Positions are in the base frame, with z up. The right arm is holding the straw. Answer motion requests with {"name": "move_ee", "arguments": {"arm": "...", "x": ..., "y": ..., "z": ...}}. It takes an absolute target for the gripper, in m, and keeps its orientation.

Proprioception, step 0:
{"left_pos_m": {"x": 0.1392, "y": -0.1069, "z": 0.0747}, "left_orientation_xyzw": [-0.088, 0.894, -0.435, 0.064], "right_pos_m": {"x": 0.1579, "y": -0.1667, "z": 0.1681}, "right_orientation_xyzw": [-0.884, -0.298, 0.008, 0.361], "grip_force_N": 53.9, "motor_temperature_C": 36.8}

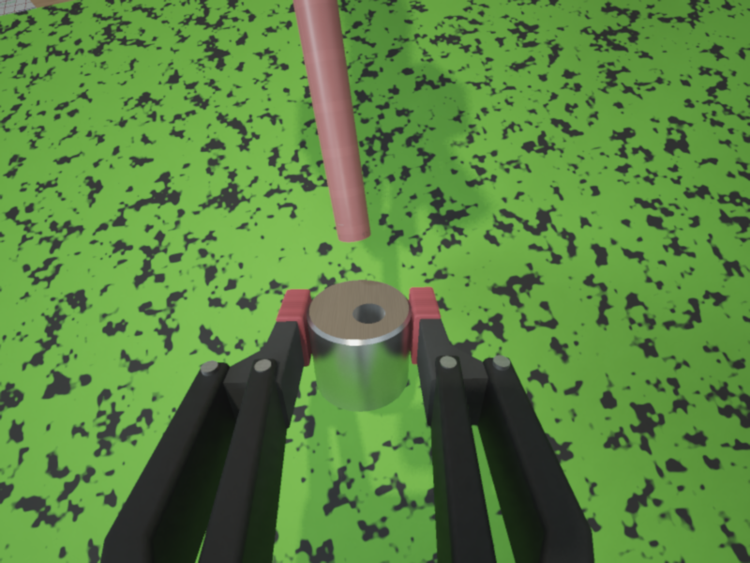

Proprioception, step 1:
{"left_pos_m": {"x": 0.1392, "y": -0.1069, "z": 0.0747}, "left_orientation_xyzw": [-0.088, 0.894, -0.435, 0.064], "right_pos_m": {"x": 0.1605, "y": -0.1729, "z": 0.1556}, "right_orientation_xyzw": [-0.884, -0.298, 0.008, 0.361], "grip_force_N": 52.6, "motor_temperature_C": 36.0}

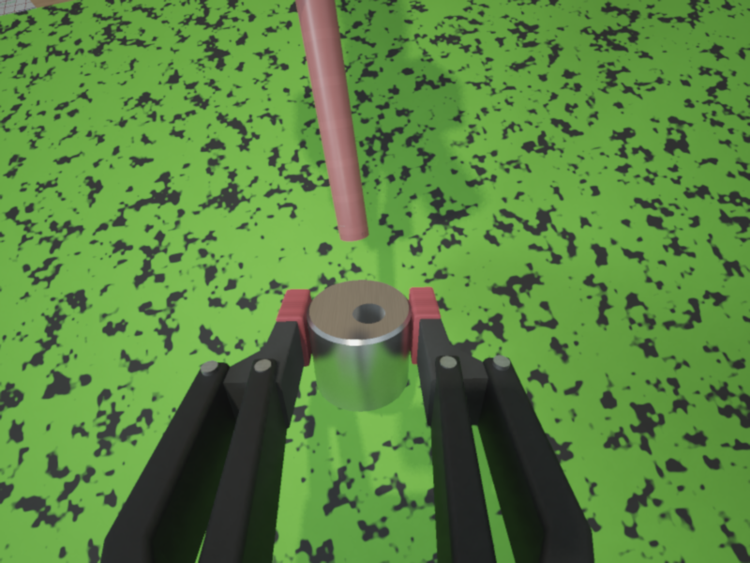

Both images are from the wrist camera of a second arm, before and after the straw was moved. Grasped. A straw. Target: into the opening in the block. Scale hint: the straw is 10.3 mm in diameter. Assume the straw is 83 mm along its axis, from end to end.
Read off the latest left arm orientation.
[-0.088, 0.894, -0.435, 0.064]
